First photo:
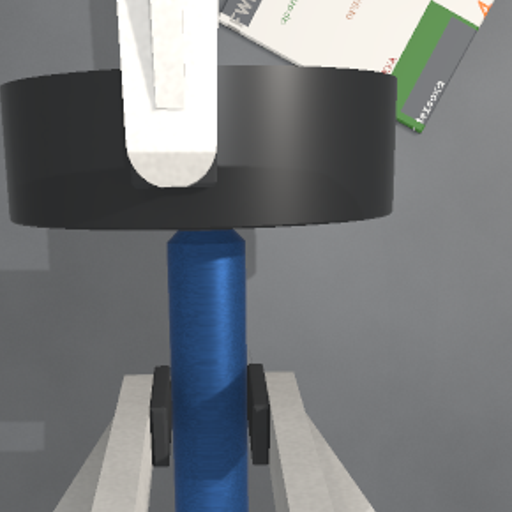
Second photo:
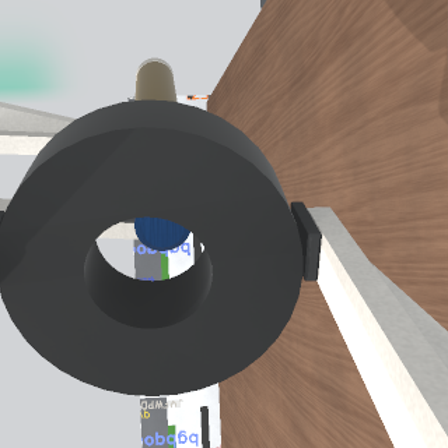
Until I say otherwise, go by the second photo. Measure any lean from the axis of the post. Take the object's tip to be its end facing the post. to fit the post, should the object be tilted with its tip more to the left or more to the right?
left

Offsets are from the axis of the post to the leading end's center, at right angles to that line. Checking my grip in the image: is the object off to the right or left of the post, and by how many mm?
Left, 2.6 mm

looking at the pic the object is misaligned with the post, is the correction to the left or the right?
to the right

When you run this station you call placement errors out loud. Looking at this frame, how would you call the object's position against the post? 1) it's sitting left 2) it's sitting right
1

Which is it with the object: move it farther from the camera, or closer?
Move it farther from the camera, 0.7 mm.

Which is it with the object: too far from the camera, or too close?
Too close to the camera, 0.7 mm.
